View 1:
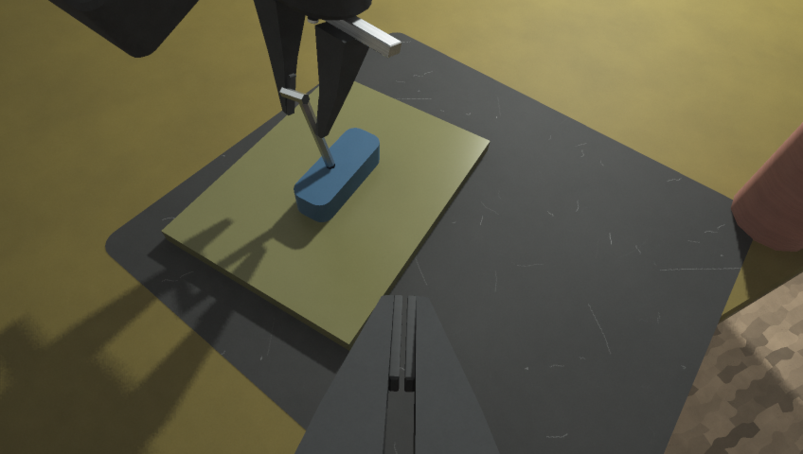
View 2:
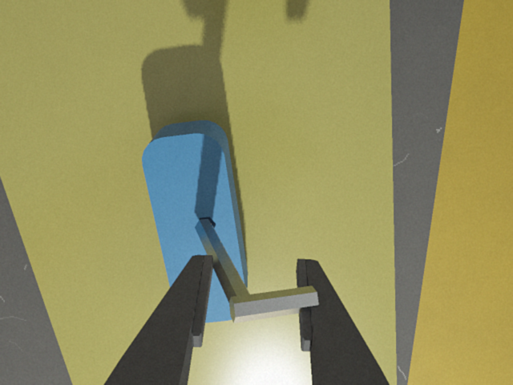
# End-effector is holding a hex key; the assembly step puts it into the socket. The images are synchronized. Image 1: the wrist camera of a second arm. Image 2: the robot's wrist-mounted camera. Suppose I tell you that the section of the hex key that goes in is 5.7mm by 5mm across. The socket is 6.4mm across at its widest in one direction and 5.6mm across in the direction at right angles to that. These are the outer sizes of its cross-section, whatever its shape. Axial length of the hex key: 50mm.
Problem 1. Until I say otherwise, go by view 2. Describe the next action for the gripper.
Swing the hex key's back end 16° to the left and 7° away from the viewer, pivoting on its tip. Twist it 9° anticlockwise, as seen from its back end. Move the hex key 0.8 mm to the right. Then slide it straight in.
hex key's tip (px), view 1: (330, 164)
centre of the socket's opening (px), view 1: (330, 165)
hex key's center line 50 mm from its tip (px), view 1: (300, 94)
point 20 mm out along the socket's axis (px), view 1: (327, 142)
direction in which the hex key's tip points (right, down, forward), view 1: [0.21, 0.67, 0.71]
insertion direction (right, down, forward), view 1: [-0.05, 0.56, 0.83]
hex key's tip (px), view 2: (203, 226)
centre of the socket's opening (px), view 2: (206, 225)
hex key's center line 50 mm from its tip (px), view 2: (247, 314)
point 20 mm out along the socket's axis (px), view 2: (199, 256)
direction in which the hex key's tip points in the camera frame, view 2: [-0.29, -0.32, 0.90]
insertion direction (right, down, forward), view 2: [0.00, -0.37, 0.93]
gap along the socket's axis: 1.8 mm
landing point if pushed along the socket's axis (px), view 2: (204, 223)
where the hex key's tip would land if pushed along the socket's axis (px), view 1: (330, 166)
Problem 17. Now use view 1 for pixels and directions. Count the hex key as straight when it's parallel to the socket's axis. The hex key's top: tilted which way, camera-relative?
Away from the camera.
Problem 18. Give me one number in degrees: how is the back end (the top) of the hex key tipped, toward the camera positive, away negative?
-11°
